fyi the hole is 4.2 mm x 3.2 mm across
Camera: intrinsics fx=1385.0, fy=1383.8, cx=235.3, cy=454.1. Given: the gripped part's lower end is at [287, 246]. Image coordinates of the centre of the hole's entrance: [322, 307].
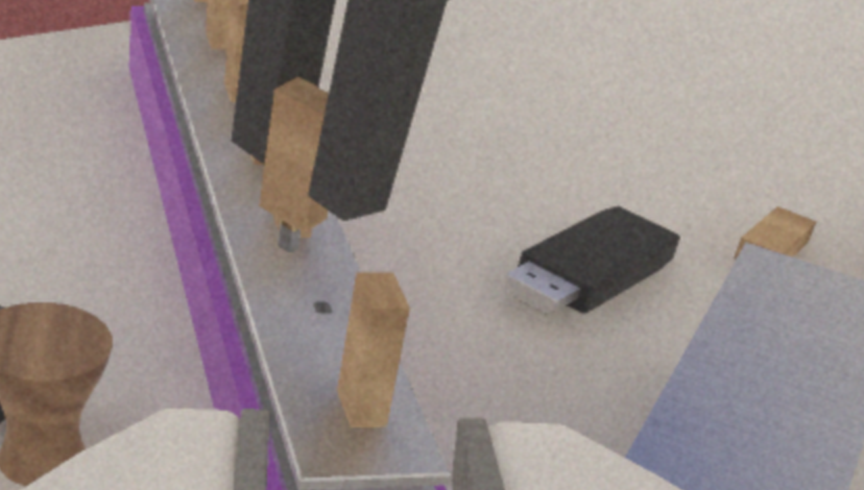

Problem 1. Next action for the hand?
Tilt the gripped part's rear end 6.6° to the far side, pivoting on its leading end. Turn it 40.6° clockwise, as seen from its rear end. Move the gripped part 7.8 mm right and 0.5 mm to the near side. Then slide it straight in.

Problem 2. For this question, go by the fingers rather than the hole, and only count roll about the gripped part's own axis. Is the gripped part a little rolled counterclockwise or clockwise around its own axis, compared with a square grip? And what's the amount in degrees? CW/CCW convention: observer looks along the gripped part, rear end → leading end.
Unclear from this view: probably between 6.0° counterclockwise and 51.0° counterclockwise. I'd look again from closer, or from another side.

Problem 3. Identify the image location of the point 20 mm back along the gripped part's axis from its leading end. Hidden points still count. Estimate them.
[302, 150]

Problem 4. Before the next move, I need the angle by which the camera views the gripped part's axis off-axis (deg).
53.6

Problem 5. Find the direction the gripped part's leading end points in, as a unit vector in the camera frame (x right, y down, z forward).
[-0.10, 0.70, 0.71]

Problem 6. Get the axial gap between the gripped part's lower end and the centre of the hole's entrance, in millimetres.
11.4

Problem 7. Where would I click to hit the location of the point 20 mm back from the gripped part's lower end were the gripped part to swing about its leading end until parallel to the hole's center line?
[300, 143]

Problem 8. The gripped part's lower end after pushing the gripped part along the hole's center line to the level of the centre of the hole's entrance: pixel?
[280, 300]

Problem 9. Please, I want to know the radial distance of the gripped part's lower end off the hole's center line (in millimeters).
7.8
